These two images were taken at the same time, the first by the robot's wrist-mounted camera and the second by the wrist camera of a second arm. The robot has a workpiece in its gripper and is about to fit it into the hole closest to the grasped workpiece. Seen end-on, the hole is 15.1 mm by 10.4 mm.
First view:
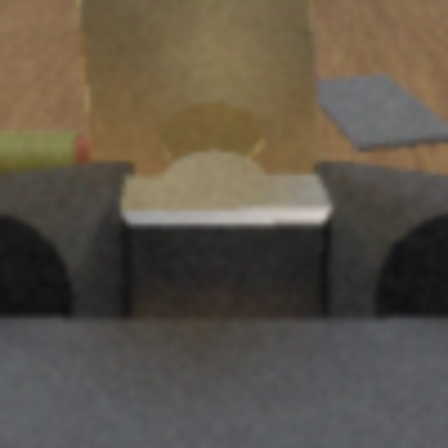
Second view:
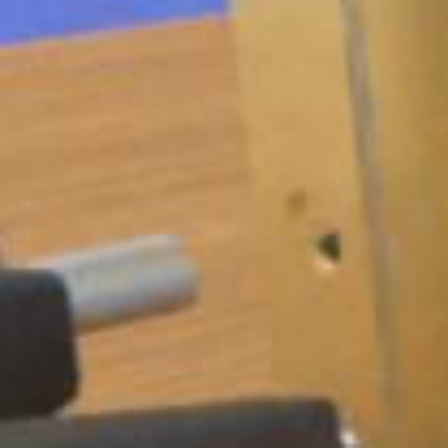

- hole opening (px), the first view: (211, 137)
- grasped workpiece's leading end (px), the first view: (214, 185)
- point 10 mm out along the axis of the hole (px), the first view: (210, 158)
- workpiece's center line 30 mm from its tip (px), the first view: (222, 272)
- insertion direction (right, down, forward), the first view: [0.00, -0.20, 0.98]
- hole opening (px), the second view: (312, 230)
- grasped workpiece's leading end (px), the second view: (173, 272)
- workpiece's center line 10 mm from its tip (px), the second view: (92, 290)
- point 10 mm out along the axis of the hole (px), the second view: (238, 248)
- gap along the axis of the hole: 18.6 mm
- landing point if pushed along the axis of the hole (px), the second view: (315, 237)
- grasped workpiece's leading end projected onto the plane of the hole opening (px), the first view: (215, 143)

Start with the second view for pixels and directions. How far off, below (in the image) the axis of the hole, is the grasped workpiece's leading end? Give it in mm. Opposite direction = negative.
1.0

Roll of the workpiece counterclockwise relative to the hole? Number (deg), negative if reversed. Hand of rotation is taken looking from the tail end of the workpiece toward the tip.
-3

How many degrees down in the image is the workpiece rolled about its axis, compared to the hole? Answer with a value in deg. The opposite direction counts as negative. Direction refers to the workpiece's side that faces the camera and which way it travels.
3

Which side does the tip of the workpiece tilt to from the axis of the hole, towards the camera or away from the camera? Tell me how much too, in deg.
away, 3 degrees

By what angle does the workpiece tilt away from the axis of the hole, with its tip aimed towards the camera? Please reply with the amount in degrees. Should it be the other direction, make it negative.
-3

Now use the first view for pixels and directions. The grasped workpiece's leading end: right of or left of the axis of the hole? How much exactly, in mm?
right, 0.6 mm
